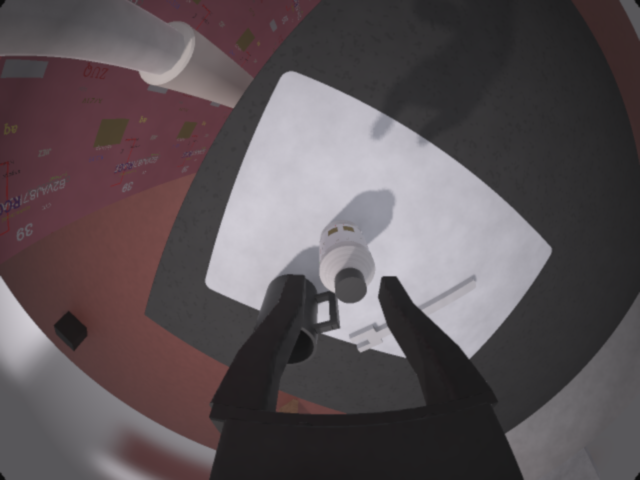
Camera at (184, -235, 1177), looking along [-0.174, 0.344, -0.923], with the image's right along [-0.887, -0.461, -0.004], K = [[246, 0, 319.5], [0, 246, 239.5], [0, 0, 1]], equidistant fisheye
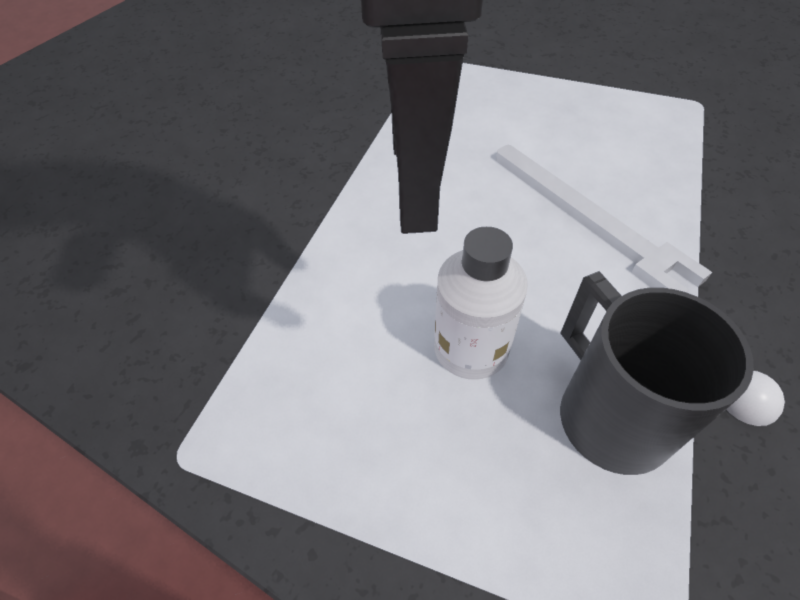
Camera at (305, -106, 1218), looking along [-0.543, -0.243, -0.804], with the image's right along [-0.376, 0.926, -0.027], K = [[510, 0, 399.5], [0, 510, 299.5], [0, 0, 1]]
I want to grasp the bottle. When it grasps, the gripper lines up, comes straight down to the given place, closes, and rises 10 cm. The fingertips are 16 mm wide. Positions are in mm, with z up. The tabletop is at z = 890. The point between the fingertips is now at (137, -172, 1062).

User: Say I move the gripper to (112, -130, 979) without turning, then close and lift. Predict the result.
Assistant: A finger hits the bottle on the way in.

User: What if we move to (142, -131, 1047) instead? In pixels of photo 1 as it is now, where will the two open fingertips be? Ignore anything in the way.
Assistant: (275, 315) and (336, 317)

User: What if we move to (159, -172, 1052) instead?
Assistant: (273, 262) and (345, 264)

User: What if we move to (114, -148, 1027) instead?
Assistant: (322, 297) and (377, 297)

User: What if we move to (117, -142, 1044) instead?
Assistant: (314, 315) and (373, 315)

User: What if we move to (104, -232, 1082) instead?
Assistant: (429, 237) and (498, 240)

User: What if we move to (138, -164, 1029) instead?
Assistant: (302, 268) and (363, 270)

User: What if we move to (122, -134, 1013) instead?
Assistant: (305, 295) and (356, 295)

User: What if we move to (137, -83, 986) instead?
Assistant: (271, 310) and (313, 311)
